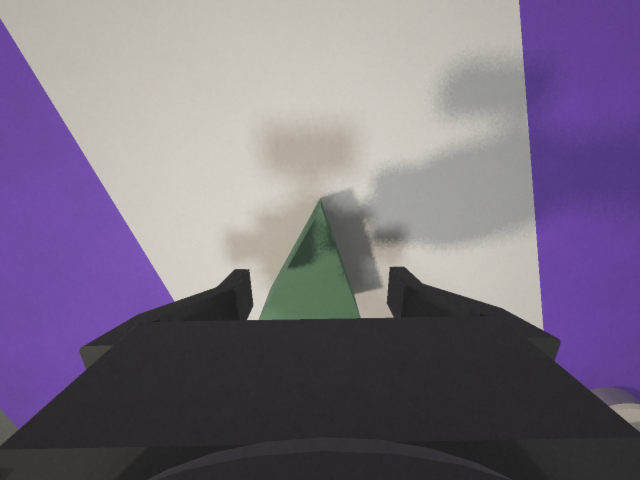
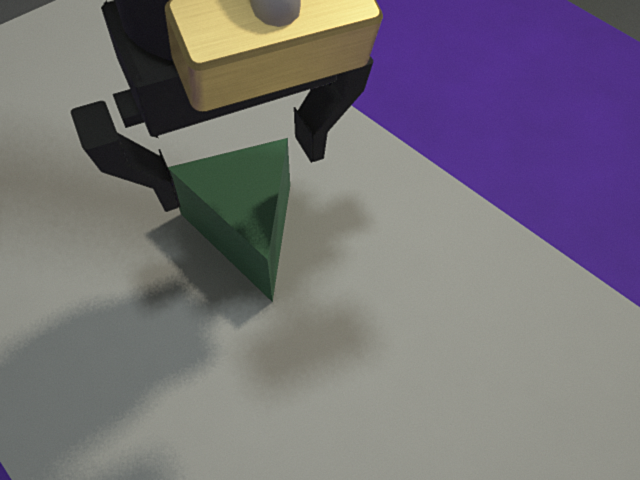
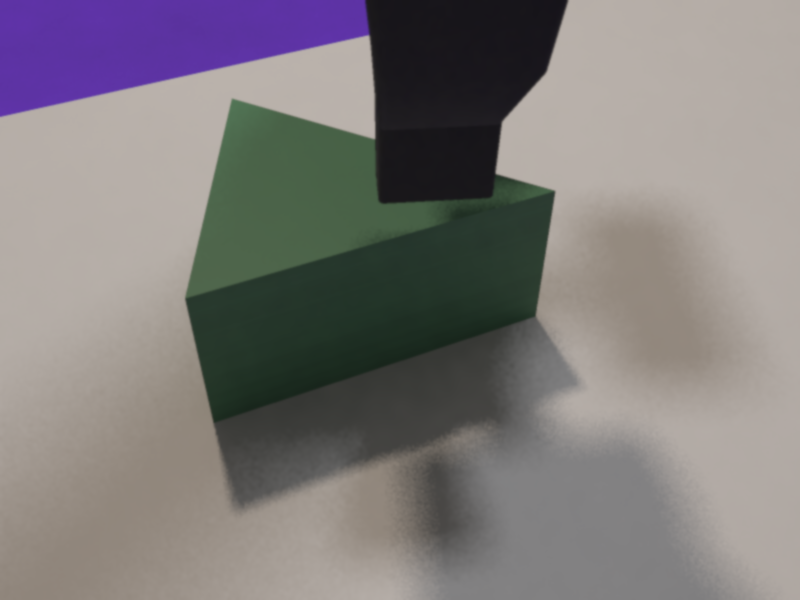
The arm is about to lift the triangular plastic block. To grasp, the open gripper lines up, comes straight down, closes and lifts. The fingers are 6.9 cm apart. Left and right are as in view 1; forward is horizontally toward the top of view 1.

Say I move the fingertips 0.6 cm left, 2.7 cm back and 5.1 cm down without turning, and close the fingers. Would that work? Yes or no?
Yes

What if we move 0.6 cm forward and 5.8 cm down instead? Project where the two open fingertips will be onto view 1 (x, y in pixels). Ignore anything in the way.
[271, 241] and [366, 240]

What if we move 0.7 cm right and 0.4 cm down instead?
[267, 283] and [399, 281]

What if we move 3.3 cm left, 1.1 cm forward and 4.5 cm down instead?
[218, 240] and [321, 238]

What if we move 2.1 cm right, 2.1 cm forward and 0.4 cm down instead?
[293, 246] and [432, 244]
